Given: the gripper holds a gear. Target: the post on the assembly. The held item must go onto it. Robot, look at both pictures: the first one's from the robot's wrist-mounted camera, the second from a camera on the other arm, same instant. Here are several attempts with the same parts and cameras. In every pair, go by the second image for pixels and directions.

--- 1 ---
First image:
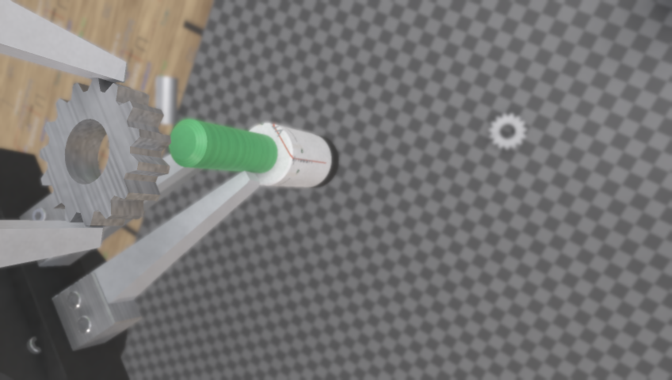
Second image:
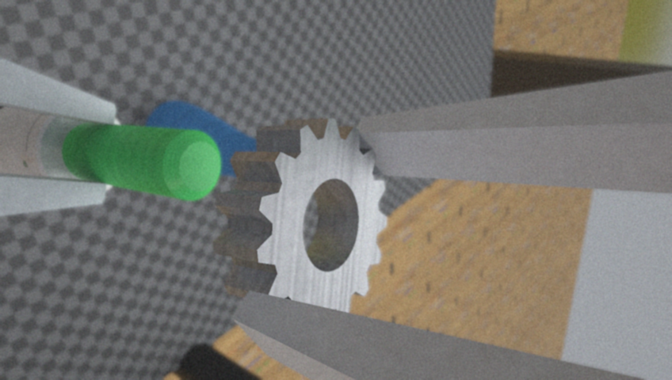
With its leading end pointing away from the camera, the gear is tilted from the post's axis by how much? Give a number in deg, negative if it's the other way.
1

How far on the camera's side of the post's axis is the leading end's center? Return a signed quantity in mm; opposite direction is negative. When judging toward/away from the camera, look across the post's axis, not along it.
0.1

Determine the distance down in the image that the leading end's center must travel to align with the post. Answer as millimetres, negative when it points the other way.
-5.7

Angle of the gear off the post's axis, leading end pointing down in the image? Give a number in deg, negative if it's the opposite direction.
3
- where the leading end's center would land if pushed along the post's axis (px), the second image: [193, 201]

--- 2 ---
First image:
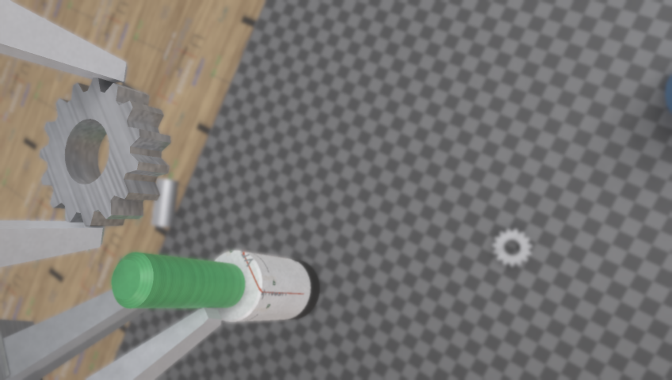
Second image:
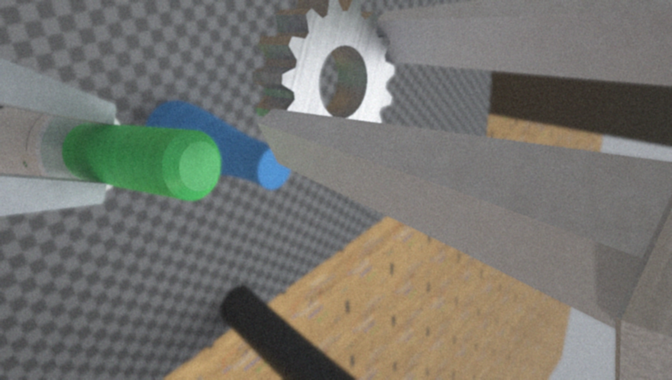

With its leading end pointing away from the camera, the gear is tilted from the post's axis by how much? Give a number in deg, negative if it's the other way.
6

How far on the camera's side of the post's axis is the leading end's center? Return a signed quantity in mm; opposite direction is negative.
-18.2

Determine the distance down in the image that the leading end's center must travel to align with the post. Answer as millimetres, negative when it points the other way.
15.6

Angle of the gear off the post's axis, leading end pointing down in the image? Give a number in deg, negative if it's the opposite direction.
-5
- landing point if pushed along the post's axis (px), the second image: [279, 80]

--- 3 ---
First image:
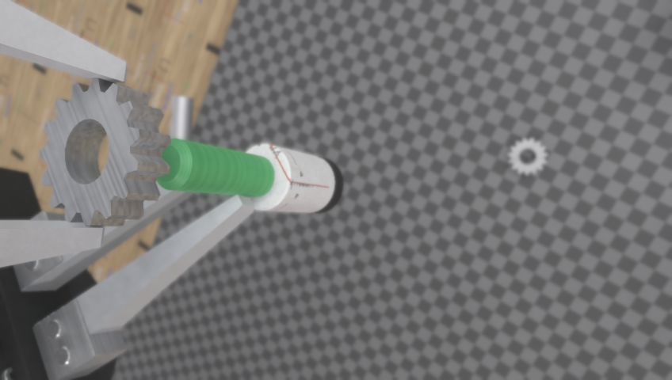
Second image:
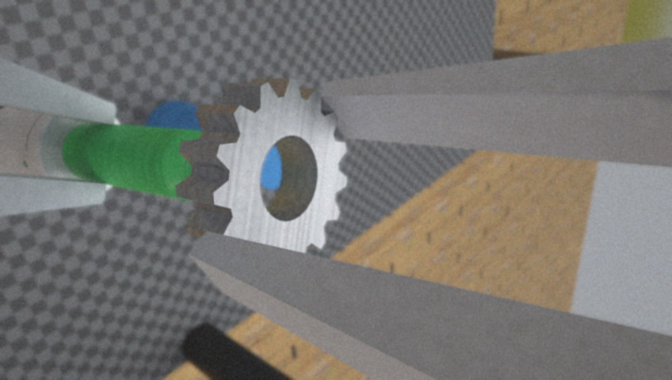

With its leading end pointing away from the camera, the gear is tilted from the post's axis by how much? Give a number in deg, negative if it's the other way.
0

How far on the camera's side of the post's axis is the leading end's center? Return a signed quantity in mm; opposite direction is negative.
0.0

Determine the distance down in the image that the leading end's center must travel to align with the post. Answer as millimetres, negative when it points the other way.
0.0

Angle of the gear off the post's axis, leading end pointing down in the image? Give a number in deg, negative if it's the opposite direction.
0
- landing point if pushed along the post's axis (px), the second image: [200, 166]

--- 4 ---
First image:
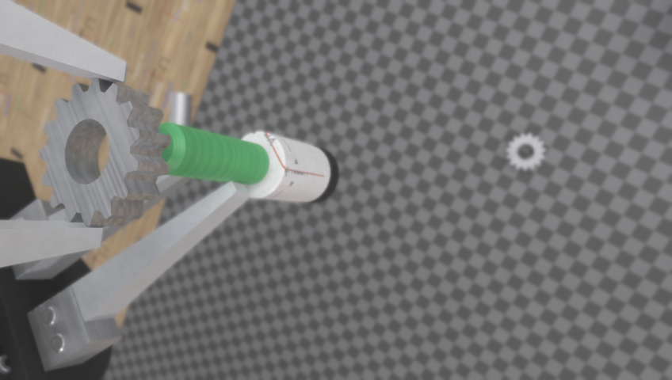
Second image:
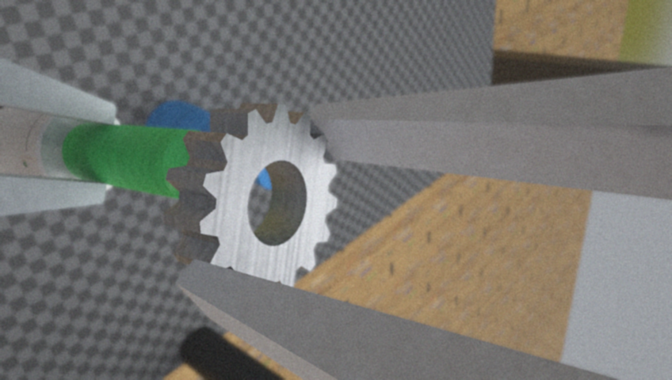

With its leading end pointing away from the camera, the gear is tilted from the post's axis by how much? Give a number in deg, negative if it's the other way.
0

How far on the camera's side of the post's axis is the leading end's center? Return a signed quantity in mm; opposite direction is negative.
0.6

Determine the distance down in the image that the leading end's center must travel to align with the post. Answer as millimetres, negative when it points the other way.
-3.7

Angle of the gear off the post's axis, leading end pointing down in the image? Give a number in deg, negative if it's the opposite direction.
0
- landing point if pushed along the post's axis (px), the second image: [193, 188]

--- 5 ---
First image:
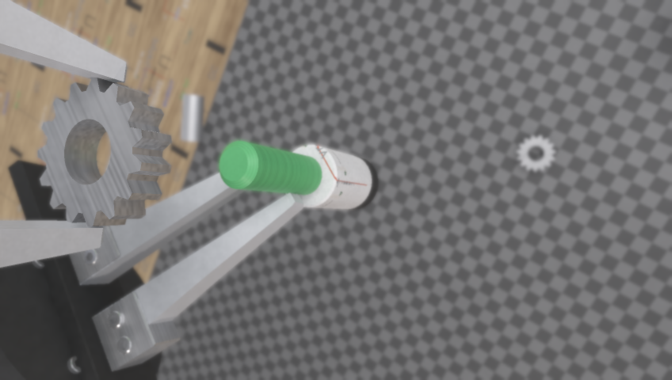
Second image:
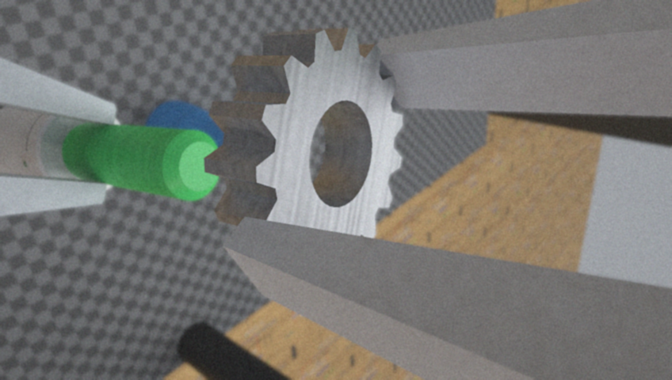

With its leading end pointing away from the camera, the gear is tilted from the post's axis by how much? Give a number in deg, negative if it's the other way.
0

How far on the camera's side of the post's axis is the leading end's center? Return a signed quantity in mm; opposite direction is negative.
7.0

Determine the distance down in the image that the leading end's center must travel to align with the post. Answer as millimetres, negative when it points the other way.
4.0

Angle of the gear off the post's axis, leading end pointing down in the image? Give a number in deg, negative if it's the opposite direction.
-2
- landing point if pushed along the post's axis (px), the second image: [165, 136]

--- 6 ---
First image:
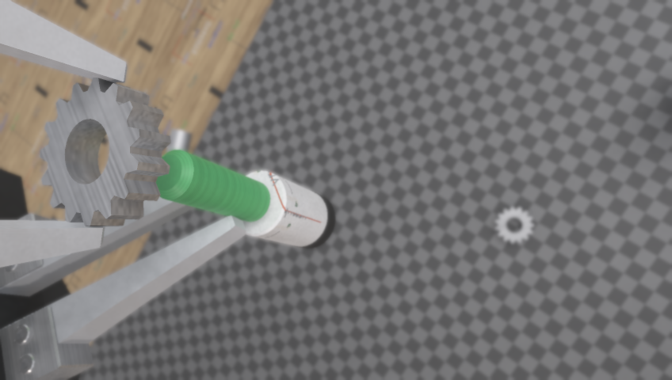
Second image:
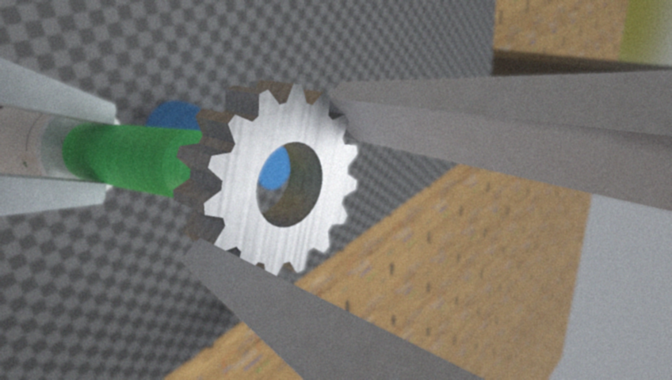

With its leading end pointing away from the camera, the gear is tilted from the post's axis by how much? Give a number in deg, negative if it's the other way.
6

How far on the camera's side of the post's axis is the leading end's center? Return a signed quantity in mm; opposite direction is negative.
0.0

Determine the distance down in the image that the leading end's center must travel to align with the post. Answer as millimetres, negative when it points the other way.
-0.1

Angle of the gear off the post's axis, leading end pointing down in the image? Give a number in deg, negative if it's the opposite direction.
-6
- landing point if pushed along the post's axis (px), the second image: [200, 166]
